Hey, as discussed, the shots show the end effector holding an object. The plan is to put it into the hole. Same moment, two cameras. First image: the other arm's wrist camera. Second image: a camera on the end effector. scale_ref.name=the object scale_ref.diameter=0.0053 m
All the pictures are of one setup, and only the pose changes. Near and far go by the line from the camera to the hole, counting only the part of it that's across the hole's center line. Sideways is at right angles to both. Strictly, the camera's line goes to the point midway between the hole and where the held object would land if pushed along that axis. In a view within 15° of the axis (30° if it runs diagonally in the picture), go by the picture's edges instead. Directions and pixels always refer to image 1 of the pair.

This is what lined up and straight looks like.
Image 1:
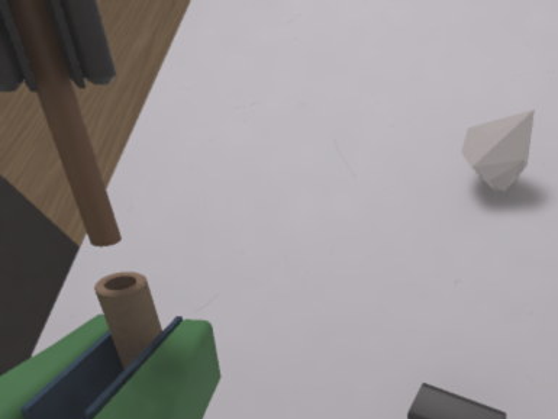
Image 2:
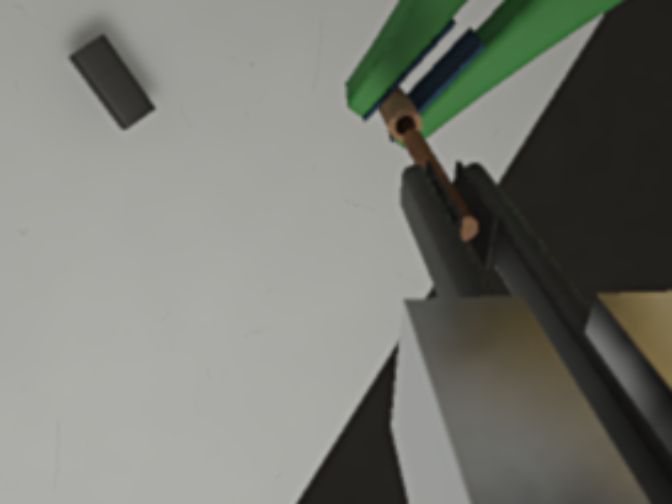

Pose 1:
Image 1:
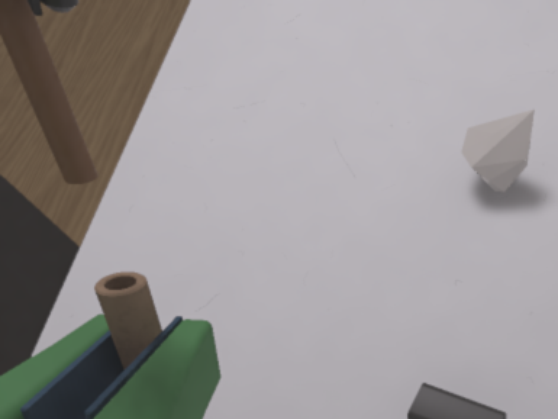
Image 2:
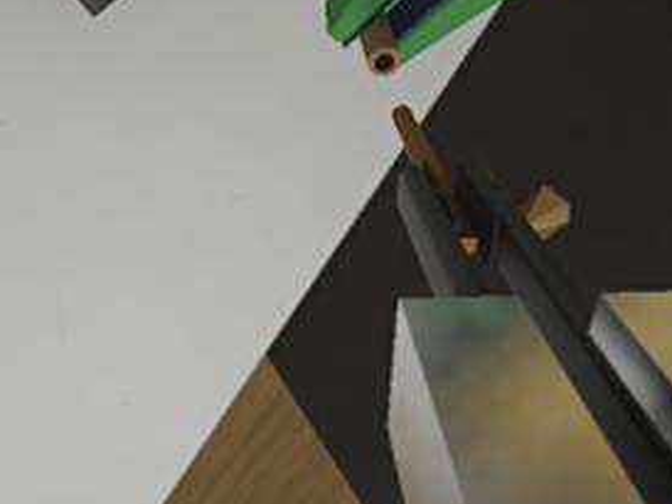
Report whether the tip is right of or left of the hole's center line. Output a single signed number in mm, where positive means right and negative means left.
-1

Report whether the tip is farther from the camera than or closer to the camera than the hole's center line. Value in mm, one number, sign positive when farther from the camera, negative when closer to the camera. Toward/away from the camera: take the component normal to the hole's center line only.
+1

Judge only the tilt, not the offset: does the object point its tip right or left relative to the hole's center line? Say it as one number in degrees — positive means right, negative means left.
+3
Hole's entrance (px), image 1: [120, 282]
